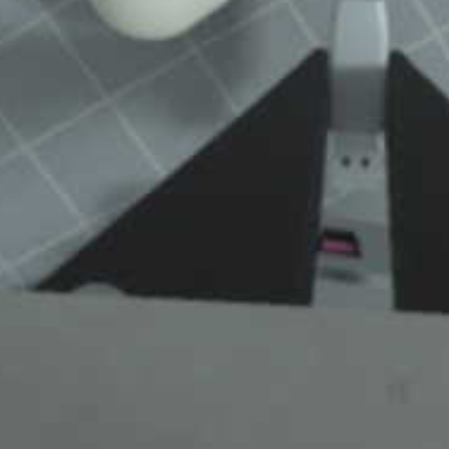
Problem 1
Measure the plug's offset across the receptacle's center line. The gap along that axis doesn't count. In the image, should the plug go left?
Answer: Yes
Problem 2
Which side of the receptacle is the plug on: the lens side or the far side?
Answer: the lens side
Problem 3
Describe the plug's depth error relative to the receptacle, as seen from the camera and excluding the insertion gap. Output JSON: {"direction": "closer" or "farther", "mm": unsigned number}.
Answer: {"direction": "closer", "mm": 6.5}
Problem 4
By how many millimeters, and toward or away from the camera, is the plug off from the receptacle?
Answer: 6.5 mm toward the camera.
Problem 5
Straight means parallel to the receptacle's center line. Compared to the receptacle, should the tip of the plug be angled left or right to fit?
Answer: Left.
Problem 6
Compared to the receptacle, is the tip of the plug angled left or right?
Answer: Right.
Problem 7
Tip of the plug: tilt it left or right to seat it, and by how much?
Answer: Left by 9°
